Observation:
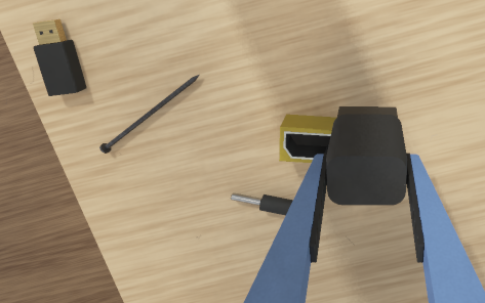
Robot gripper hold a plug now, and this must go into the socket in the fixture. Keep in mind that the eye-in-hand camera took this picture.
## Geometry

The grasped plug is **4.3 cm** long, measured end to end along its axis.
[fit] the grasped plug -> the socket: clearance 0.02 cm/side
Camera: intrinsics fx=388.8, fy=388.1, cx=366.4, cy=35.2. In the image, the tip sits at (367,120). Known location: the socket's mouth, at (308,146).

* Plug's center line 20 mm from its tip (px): (367,144)
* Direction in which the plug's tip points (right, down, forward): [0.01, -0.23, 0.97]
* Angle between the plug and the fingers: 8 degrees
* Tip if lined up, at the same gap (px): (296,186)
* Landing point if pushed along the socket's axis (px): (367,91)
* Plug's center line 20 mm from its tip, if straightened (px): (367,142)

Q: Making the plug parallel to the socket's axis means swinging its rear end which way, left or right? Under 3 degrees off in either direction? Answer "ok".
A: ok

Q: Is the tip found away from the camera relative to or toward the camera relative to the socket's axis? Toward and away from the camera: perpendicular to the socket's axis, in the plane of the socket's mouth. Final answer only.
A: Toward

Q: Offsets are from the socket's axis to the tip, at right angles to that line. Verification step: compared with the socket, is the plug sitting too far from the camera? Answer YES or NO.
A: NO

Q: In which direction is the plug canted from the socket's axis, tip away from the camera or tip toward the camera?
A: Toward

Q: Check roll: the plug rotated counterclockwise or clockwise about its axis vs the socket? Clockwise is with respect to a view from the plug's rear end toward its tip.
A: Counterclockwise

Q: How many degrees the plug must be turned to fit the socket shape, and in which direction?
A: 4° clockwise
